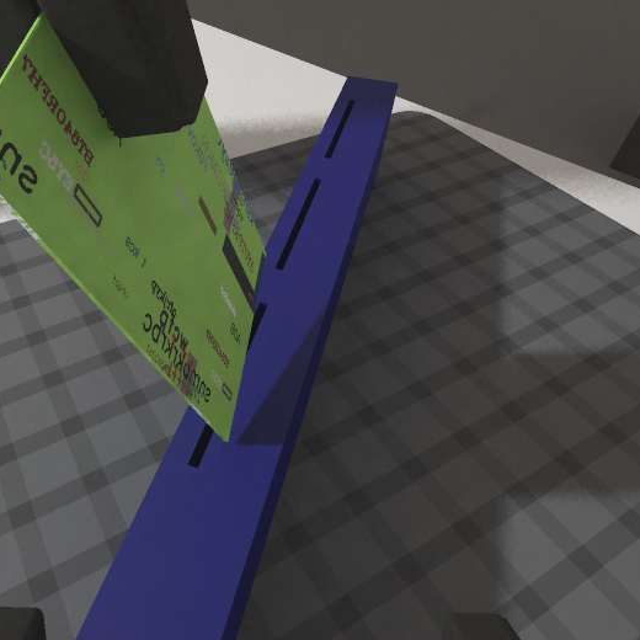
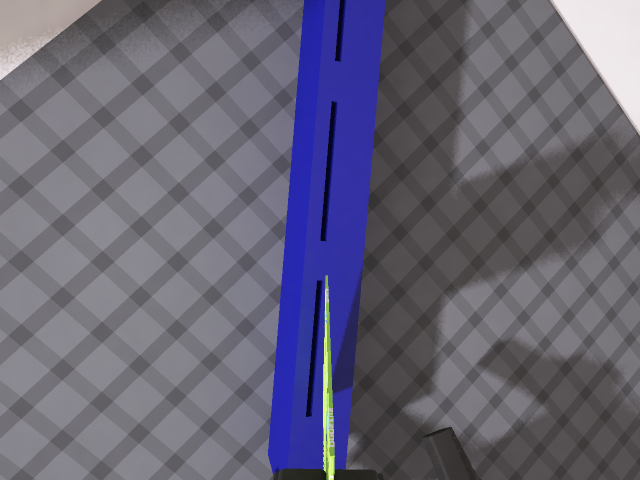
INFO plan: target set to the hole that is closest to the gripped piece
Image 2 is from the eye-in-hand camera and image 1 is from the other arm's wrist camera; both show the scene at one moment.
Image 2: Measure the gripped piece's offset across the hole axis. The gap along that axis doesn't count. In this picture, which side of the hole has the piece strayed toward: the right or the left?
It has strayed toward the right.

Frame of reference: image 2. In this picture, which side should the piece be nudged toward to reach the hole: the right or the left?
It should be nudged toward the left.

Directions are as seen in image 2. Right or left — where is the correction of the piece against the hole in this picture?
Left

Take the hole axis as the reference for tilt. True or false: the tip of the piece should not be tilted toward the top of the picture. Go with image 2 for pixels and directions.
True

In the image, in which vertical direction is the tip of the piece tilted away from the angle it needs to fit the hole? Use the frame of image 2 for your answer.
Up

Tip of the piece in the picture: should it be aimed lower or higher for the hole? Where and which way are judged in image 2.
lower

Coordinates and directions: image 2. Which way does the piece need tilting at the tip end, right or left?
Left

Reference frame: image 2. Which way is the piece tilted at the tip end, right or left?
Right

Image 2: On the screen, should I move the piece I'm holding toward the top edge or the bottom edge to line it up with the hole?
bottom

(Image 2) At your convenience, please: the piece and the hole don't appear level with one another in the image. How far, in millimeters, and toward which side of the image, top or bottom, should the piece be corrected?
Toward the bottom, 5 mm

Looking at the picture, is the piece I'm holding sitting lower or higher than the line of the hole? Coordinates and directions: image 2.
higher

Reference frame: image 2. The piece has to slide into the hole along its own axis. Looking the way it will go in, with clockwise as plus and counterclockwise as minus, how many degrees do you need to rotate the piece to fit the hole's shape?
+5.9°
